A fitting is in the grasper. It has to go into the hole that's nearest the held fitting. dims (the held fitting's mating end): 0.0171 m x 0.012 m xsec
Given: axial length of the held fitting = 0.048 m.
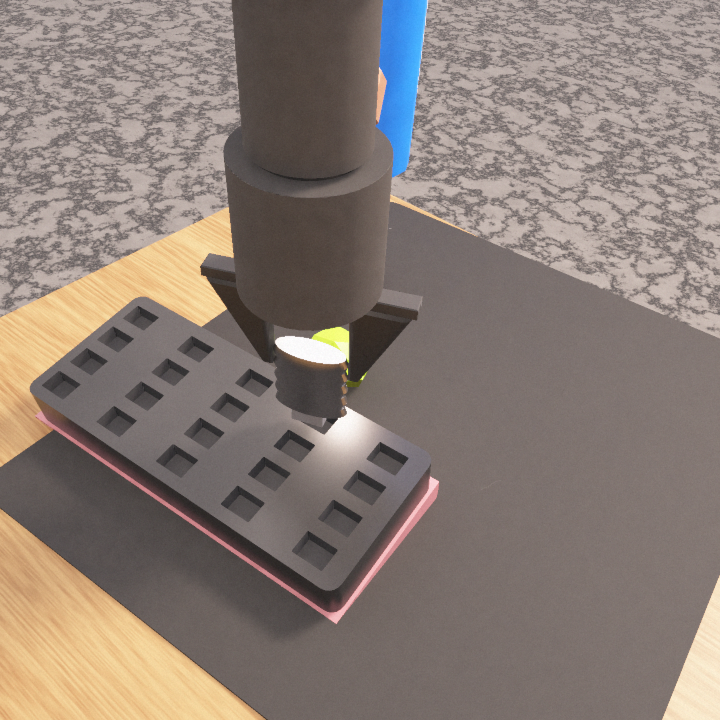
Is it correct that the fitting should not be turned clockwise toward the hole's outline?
No
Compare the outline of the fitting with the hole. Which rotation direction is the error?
Counterclockwise
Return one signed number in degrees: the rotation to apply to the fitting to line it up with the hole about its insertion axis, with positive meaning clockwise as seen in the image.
16
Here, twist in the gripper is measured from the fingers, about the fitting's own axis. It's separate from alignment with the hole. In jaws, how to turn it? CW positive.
-4°
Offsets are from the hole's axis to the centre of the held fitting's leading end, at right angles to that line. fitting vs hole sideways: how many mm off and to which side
3.3 mm, left
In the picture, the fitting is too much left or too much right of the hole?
Too much left
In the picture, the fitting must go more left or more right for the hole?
More right
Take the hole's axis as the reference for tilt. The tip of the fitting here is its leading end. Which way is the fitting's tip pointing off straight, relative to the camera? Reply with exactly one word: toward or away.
toward
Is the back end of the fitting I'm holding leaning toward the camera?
No.
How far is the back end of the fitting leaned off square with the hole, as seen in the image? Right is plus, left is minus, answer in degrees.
4°
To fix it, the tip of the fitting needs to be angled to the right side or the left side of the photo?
It needs to be angled to the right side.
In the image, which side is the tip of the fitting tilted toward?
Left
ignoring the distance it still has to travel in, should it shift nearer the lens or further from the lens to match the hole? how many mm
further from the lens, 3.3 mm
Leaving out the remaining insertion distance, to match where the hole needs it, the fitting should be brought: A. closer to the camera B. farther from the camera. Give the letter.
B
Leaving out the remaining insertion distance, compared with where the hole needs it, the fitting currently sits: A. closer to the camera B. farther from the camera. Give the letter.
A
